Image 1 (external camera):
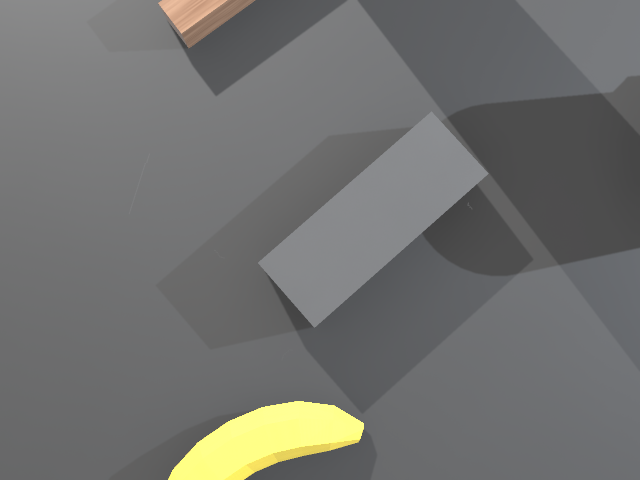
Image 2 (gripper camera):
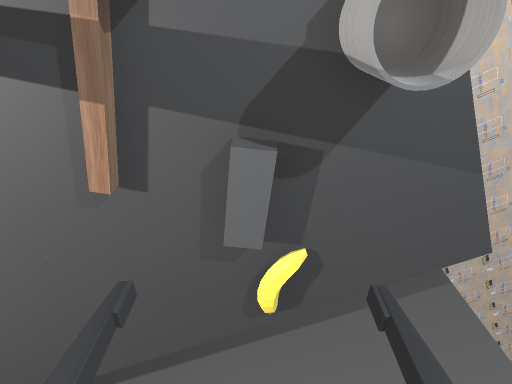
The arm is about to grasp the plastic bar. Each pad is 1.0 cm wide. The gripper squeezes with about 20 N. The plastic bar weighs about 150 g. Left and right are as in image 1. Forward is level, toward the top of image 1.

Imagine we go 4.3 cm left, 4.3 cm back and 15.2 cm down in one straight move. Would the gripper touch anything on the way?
No.
